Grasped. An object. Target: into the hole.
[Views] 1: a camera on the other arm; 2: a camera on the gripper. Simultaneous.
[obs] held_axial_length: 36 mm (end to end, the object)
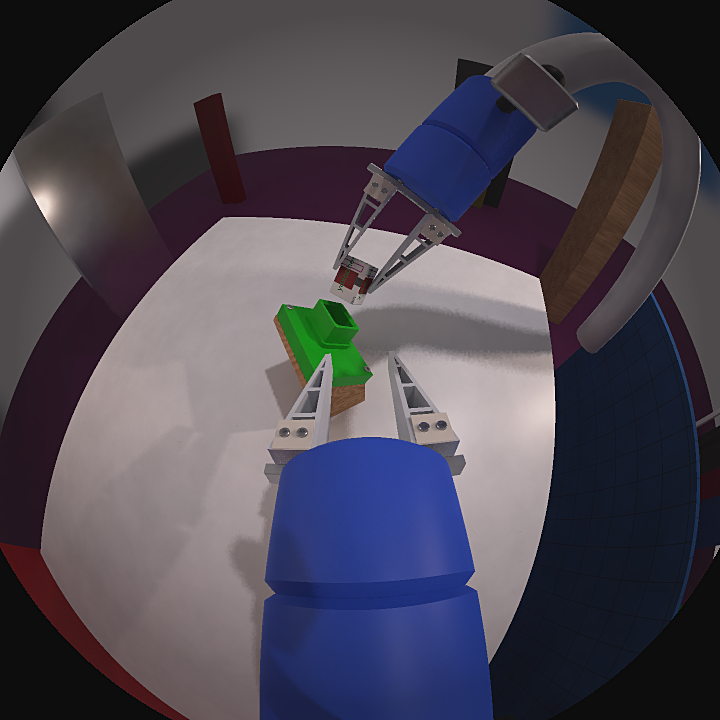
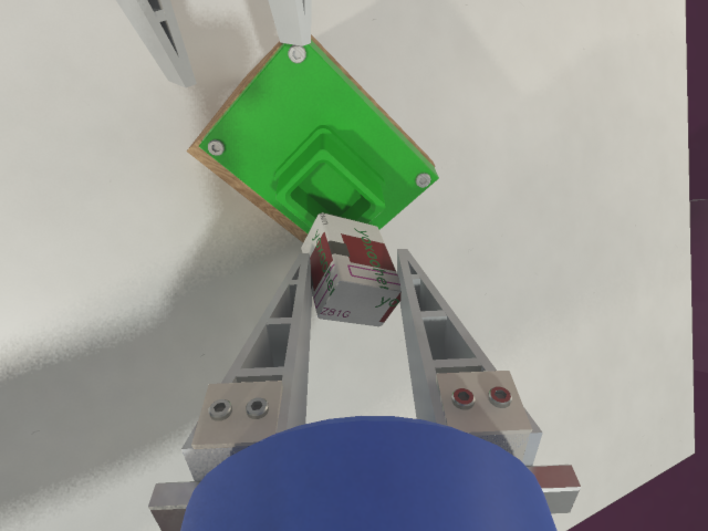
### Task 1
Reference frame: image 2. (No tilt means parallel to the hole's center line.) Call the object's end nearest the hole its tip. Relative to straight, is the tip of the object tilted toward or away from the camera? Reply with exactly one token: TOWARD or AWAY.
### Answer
TOWARD
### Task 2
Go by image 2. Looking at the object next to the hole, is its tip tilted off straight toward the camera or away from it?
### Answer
Its tip is tilted off toward the camera.
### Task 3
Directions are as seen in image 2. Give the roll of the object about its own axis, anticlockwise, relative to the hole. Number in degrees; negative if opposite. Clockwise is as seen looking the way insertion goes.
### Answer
+20.0
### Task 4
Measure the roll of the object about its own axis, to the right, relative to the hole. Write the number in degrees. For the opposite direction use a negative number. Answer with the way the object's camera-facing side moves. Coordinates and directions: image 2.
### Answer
-20.0
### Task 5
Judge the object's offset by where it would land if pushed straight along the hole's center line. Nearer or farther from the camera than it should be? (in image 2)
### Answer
farther
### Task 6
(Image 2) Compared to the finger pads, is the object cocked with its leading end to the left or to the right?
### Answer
Left
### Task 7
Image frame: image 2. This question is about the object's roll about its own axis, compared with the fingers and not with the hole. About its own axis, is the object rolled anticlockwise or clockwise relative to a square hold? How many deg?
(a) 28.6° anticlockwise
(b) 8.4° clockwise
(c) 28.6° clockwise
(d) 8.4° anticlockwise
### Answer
c
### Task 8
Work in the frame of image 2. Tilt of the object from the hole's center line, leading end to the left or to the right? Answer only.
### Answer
Left
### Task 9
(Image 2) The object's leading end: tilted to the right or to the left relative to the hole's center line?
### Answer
Left
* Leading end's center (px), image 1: (345, 298)
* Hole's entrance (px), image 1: (339, 313)
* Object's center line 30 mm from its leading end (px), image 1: (359, 267)
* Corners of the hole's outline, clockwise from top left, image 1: (323, 302), (341, 305), (355, 326), (337, 323)
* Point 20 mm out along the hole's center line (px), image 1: (351, 296)
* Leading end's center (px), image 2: (339, 237)
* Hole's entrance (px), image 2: (330, 202)
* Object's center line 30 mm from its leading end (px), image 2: (357, 293)
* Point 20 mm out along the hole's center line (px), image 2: (331, 226)
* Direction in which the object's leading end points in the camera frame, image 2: [-0.23, -0.69, 0.69]
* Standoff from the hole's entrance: 1.16 cm
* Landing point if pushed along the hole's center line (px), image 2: (339, 223)
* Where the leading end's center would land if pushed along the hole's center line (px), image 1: (338, 307)
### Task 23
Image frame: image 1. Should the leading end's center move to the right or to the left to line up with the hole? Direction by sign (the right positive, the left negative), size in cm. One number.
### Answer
+0.36
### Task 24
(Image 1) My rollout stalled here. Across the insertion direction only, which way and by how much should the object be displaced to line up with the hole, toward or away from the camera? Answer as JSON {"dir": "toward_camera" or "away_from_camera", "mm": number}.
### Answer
{"dir": "toward_camera", "mm": 9.7}
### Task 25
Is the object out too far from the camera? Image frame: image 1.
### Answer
Yes
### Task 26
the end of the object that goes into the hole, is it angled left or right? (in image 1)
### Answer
right
